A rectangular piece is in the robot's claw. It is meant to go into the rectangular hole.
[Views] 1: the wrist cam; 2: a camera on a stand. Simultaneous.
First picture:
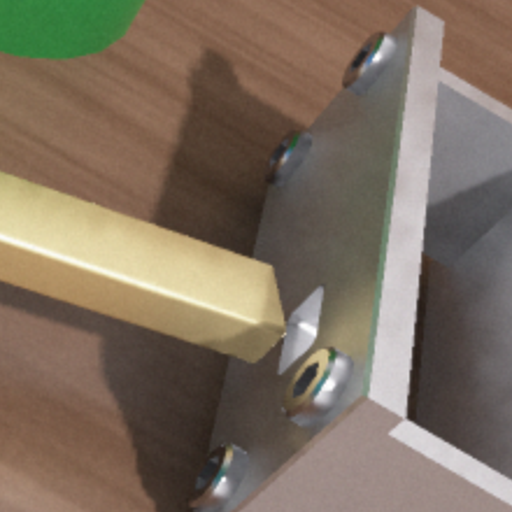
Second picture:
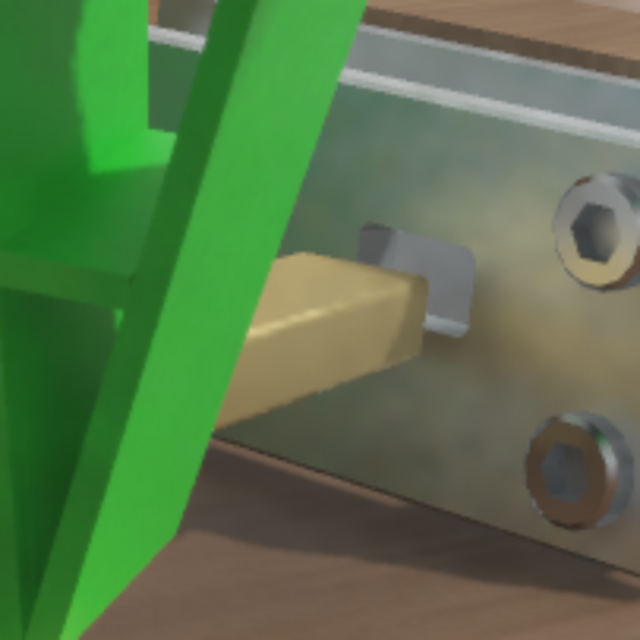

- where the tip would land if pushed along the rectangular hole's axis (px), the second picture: x=389, y=301
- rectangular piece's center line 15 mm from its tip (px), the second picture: x=260, y=335

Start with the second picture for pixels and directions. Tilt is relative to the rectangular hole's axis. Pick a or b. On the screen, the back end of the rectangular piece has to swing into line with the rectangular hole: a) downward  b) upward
b

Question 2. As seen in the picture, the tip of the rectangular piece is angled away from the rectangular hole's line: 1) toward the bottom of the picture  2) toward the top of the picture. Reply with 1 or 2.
2
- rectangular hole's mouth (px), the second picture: x=412, y=279
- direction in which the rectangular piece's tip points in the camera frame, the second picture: [0.39, -0.05, 0.92]

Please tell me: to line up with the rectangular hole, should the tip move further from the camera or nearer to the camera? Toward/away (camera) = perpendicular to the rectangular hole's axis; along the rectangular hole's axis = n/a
nearer

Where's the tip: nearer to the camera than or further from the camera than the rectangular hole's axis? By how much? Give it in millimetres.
further, 2.1 mm
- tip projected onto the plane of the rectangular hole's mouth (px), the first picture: x=291, y=330
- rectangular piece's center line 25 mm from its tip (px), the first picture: x=35, y=237
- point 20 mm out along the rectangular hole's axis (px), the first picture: x=119, y=223
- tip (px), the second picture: x=358, y=304
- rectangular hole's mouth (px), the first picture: x=301, y=329
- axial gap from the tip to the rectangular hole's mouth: 3.0 mm
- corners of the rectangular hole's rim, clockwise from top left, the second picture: x=360, y=220, x=477, y=250, x=466, y=340, x=350, y=307

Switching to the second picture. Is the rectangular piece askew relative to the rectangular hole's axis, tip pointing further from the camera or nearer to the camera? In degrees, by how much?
further, 18°
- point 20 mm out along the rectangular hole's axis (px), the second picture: x=190, y=299

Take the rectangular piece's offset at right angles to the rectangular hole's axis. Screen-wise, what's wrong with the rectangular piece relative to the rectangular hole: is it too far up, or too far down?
It's too far down on the screen.
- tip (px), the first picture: x=264, y=314

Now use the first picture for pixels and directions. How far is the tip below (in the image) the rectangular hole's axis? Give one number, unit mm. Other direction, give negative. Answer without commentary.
0.5
